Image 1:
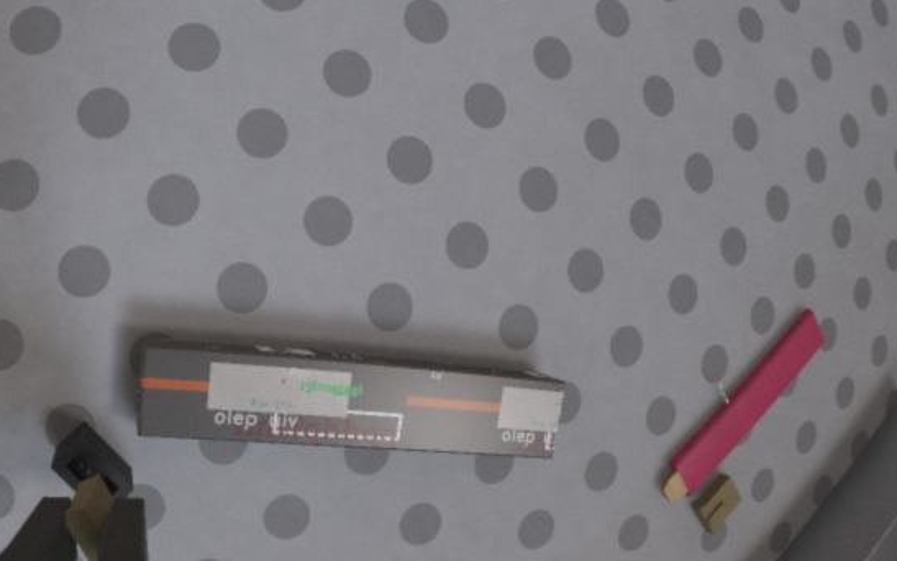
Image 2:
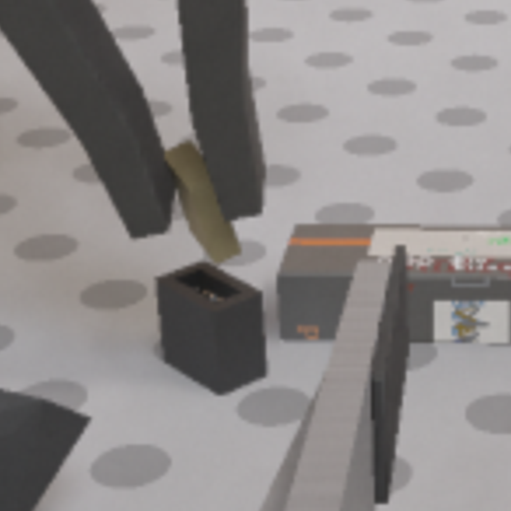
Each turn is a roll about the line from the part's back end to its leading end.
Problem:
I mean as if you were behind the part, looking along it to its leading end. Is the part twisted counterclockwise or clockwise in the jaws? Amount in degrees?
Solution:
24.7° counterclockwise
